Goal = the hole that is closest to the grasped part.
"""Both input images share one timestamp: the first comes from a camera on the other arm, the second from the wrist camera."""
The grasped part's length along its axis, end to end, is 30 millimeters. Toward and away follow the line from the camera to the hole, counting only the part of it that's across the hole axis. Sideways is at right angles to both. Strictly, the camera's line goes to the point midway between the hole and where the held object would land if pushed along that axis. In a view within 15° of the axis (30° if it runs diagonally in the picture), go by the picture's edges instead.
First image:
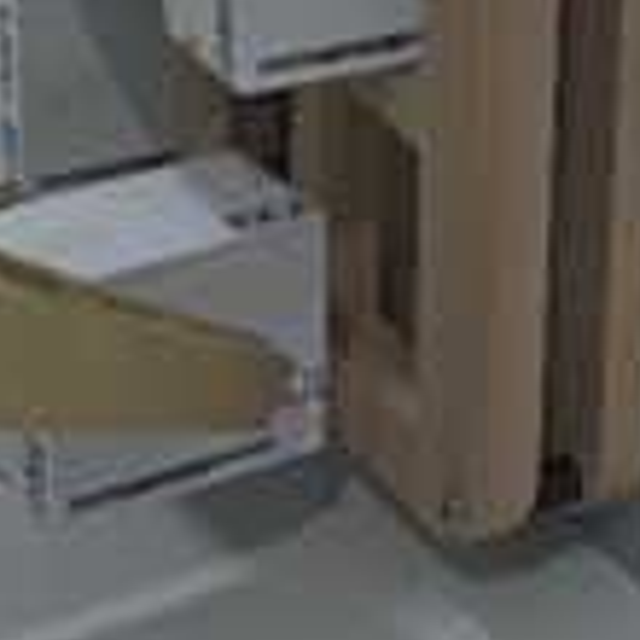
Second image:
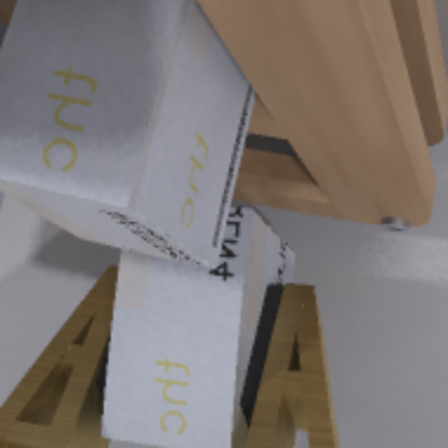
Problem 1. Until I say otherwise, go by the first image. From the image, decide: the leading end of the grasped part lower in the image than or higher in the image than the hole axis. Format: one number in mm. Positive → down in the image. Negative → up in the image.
3.0
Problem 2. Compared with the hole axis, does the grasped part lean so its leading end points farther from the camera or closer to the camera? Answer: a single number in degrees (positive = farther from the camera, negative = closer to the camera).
5
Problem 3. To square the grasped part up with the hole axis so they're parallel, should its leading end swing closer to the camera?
yes
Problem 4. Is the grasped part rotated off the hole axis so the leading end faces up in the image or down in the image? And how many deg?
3° up
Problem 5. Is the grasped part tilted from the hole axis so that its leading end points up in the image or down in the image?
up
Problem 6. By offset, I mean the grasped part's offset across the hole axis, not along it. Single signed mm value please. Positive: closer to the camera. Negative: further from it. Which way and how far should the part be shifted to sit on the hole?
4.6
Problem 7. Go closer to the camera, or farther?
Closer.
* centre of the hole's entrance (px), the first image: [367, 247]
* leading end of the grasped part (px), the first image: [281, 298]
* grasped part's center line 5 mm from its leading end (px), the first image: [237, 310]
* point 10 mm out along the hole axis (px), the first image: [275, 268]
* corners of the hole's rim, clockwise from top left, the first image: [329, 91], [410, 161], [405, 401], [327, 327]
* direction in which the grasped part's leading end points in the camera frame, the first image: [0.77, -0.25, 0.58]
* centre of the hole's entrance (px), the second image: [237, 162]
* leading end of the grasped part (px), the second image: [217, 226]
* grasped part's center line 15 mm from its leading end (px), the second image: [206, 336]
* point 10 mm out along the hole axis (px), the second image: [221, 235]
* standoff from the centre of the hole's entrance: 8.1 mm
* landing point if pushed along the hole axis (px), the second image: [230, 169]
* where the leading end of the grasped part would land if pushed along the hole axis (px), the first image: [355, 280]
